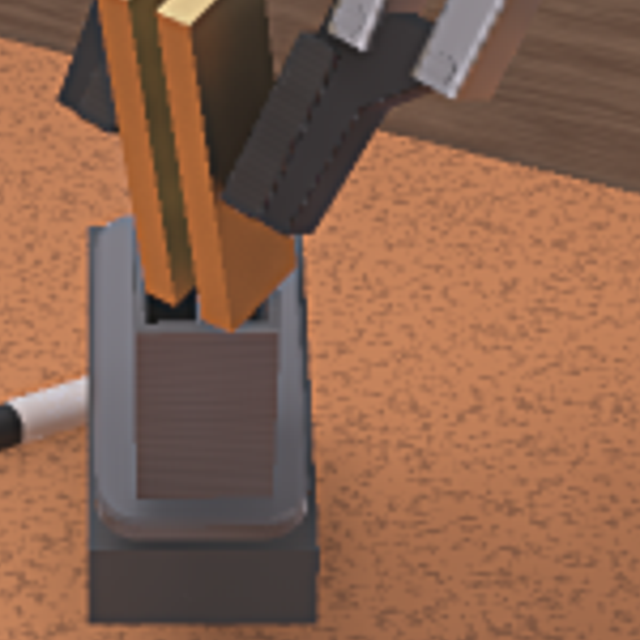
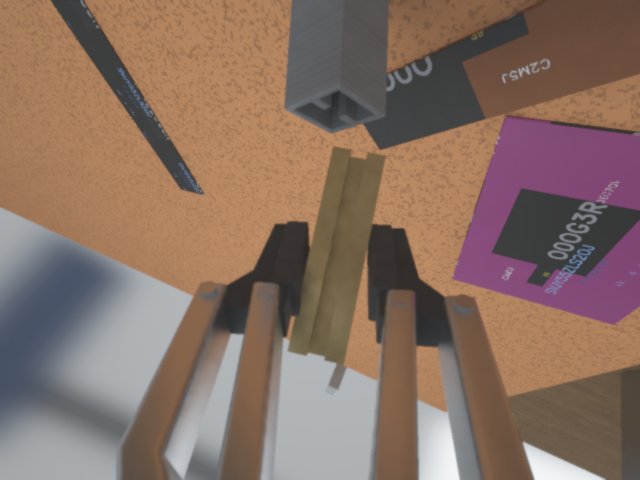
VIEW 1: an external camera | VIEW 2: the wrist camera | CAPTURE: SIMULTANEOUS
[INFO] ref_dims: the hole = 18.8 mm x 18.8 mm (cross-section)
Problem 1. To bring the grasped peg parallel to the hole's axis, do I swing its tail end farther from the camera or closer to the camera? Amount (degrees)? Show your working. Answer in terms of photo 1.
If it were straight, the grasped peg would be seen about 37° from end-on
It's seen about 44° from end-on
Its tail end leans 44 - 37 = 7° farther from the camera, so its tip points closer to the camera
Final answer: 7° closer
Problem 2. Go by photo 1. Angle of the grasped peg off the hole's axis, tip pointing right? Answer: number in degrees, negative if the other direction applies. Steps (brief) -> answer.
Tip at (221, 279)
50 mm back along its center line: (187, 43)
If it were straight, that would be at (225, 71)
The difference has a component of 38.4 px left
At about 6.97 px/mm, that's 38.4 / 6.97 = 5.5 mm
Its tail end leans asin(5.5 / 50) = 6° that way, so its tip points right
Final answer: 6
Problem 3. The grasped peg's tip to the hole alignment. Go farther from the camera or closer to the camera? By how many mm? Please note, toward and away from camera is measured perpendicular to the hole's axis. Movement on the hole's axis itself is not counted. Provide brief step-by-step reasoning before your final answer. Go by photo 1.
Photo 1: tip at (221, 279), hole at (205, 273)
Photo 2: tip at (358, 160), hole at (334, 113)
Let g be the gap along the axis, d the offset away from photo 1's camera, and s the offset to the right in photo 1
s ≈ 2.5 mm
In photo 1 it looks -0.8 mm out along the axis: 0.6 g + 0.8 d = -0.8
In photo 2 it looks 14.6 mm out along the axis: 0.89 g - 0.34 d - 0.28 s = 14.6
Solving: g = 13.1 mm, d = -10.8 mm
Final answer: 10.8 mm farther
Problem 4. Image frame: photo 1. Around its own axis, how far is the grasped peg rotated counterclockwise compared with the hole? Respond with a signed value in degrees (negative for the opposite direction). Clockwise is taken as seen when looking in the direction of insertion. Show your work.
Across its tip, its midline runs from (178, 258) to (264, 300)
Matched to the hole, that would run from (167, 283) to (275, 274)
So it's rolled about 38° clockwise
Final answer: -38
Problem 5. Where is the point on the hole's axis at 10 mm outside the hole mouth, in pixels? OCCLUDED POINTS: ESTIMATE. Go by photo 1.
(205, 235)
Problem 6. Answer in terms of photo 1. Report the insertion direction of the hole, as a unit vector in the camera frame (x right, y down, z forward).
[0.08, 0.61, 0.79]
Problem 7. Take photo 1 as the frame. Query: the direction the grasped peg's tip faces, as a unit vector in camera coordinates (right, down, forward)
[0.18, 0.70, 0.70]
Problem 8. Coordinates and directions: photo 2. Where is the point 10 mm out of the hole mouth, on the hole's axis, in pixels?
(333, 143)
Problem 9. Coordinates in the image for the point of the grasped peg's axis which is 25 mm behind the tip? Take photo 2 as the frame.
(343, 232)
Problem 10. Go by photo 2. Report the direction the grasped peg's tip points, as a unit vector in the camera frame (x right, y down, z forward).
[0.21, -0.97, 0.14]
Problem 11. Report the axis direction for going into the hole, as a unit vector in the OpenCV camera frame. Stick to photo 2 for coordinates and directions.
[0.05, -0.99, 0.12]
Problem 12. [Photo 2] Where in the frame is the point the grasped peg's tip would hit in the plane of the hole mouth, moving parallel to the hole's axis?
(360, 123)
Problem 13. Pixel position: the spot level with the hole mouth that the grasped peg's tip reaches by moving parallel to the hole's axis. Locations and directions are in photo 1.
(220, 327)
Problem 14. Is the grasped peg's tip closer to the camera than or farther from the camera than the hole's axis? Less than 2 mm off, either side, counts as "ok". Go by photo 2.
Farther
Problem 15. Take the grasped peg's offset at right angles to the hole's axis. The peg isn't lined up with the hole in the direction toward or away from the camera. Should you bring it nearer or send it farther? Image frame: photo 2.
Nearer
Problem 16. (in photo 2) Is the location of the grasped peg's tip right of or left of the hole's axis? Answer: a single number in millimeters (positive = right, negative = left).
8.5
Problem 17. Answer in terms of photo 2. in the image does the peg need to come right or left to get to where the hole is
left
